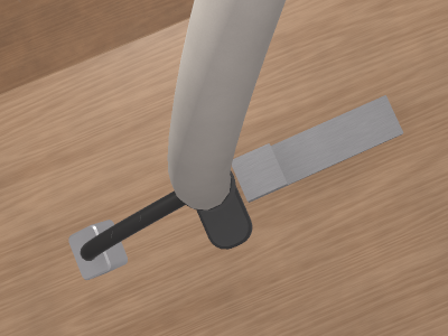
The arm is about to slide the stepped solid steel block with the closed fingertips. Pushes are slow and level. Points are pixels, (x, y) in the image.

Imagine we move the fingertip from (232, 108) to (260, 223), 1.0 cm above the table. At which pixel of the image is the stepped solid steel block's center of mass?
(297, 157)

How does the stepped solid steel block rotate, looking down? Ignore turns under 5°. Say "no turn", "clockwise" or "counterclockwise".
counterclockwise
